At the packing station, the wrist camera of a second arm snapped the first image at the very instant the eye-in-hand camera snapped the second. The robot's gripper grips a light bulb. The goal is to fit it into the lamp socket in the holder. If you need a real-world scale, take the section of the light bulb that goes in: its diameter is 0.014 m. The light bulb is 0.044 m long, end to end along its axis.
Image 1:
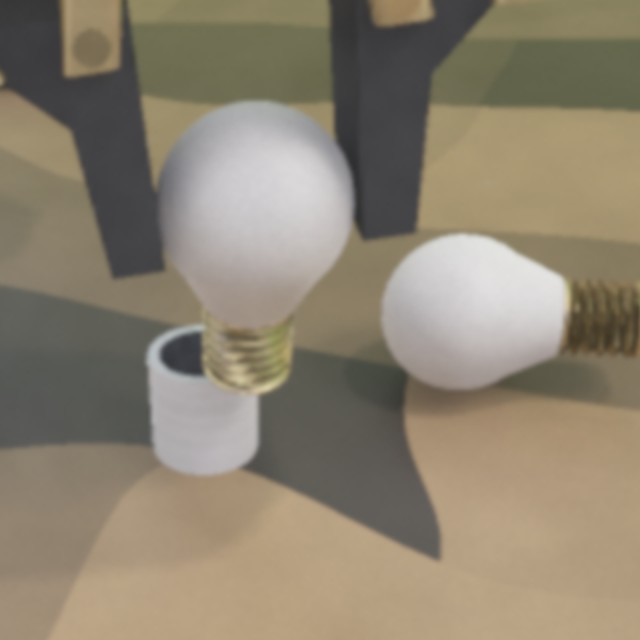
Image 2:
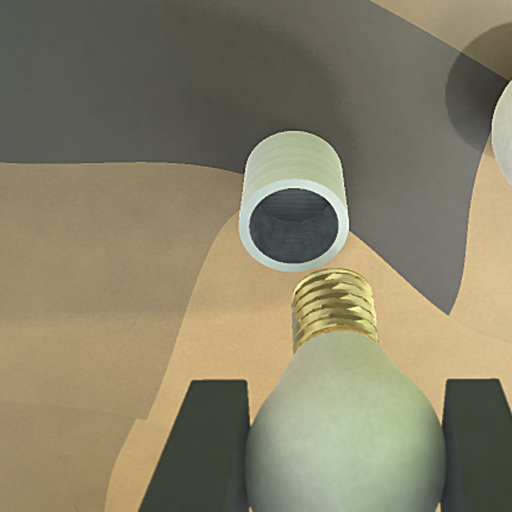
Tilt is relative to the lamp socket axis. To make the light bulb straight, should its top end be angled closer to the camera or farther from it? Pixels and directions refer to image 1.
It should be angled farther from the camera.

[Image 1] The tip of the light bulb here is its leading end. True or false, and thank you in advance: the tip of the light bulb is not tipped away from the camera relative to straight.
False

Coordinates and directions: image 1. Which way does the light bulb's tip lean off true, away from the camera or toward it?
Away

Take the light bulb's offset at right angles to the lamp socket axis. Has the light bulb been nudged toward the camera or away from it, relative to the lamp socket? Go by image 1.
Toward it

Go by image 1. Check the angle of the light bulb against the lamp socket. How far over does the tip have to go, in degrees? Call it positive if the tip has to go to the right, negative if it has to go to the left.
+2°

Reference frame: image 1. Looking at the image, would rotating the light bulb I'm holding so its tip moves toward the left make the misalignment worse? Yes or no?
Yes

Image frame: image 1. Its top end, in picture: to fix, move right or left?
left

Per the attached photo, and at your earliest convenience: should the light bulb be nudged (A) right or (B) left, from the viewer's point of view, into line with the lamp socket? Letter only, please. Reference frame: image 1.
B

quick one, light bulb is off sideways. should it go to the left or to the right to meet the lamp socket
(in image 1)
to the left
